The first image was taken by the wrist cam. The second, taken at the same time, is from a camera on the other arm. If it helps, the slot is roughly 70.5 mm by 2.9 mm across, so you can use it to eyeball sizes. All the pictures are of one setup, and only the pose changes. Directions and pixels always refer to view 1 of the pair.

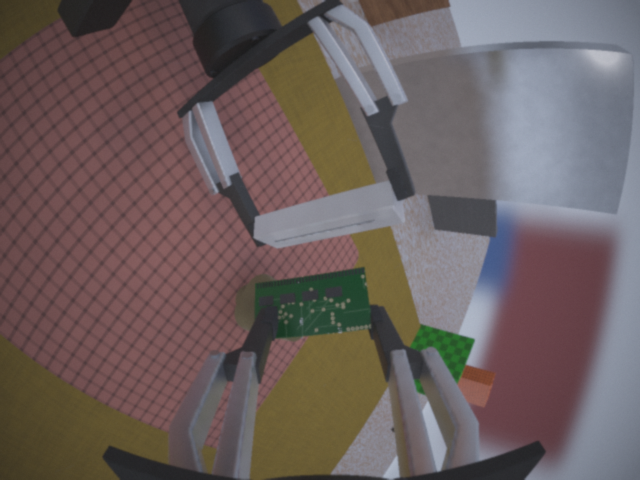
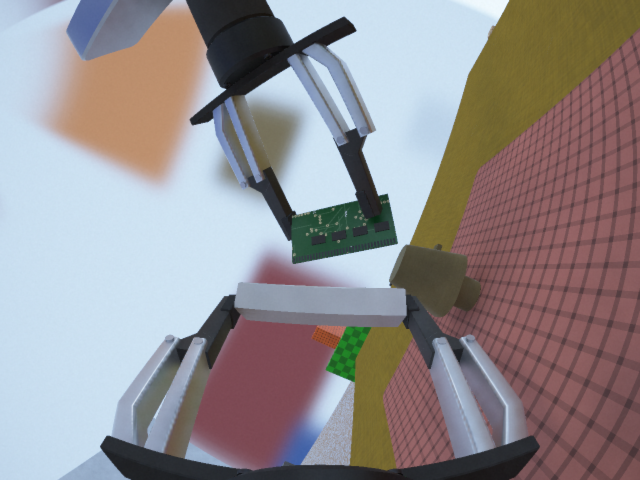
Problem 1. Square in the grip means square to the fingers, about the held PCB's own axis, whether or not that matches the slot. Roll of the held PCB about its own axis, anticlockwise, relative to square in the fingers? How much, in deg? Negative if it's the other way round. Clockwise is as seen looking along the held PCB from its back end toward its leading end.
14
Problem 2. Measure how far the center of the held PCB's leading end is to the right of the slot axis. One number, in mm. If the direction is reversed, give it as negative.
-7.9
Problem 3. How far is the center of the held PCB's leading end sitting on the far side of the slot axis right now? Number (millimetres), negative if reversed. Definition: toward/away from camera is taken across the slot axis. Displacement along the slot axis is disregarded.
4.5
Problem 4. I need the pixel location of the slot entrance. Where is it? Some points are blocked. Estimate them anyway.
(320, 232)
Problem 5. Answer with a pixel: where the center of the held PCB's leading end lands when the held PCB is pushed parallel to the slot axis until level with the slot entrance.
(307, 234)

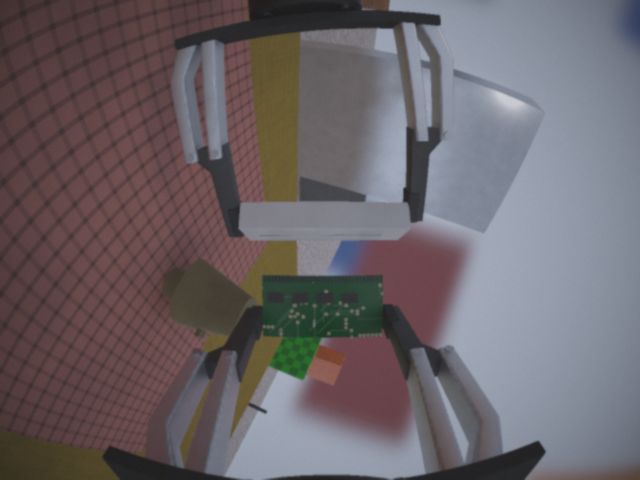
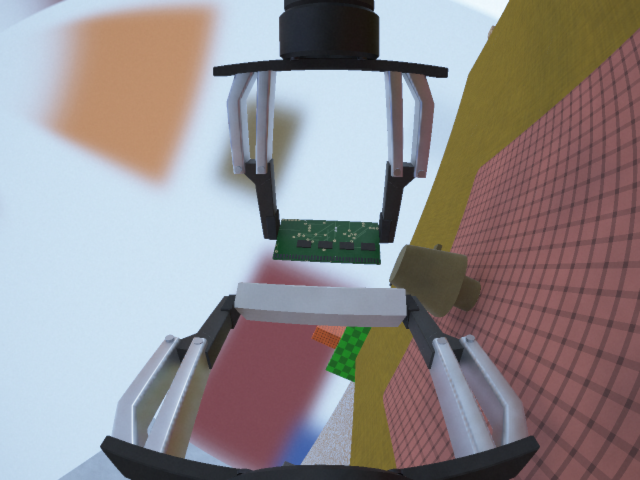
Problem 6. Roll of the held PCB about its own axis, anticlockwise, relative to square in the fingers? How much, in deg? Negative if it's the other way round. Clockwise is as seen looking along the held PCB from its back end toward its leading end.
0
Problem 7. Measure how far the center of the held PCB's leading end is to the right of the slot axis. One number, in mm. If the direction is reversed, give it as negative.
1.6
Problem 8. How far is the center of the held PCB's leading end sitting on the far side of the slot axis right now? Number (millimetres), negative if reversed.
3.2
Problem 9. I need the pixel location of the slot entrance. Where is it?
(319, 235)
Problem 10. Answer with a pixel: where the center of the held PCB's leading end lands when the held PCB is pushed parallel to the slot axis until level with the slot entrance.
(322, 236)

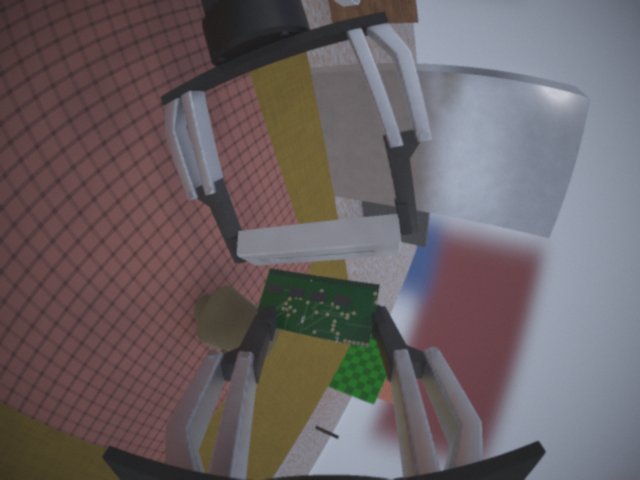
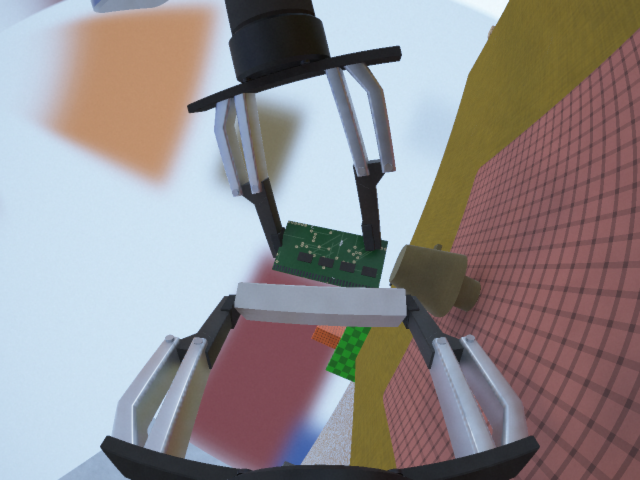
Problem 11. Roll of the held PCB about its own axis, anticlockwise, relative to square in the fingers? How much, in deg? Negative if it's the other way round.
12
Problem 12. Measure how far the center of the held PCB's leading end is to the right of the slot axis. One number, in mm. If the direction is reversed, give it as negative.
5.0
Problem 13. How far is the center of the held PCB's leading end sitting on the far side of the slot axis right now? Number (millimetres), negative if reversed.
7.2
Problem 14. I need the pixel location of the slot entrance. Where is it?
(313, 256)
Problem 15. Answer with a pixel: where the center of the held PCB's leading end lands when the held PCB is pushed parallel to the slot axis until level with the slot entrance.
(321, 259)

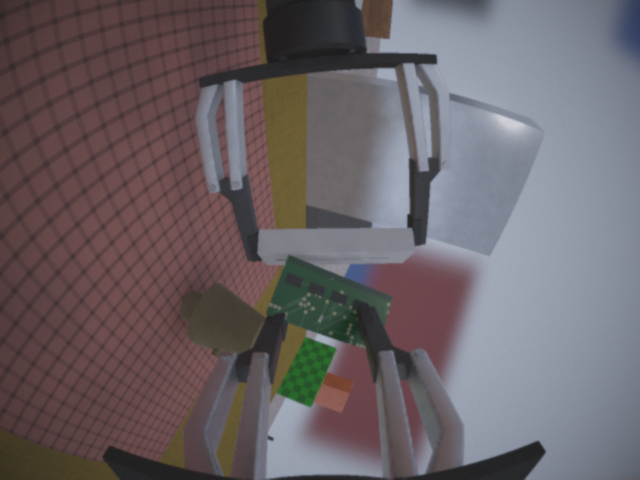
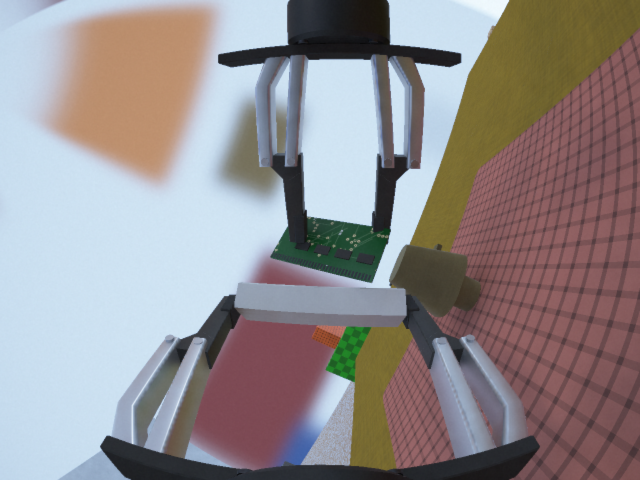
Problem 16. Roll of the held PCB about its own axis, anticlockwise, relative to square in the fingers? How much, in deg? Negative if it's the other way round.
-16
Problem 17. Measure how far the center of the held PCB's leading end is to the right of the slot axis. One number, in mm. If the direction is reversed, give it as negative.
6.8
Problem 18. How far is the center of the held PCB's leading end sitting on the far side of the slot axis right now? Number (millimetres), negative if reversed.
-6.3
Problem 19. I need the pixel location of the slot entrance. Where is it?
(331, 259)
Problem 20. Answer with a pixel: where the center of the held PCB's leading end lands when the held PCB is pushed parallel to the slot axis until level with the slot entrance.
(342, 256)
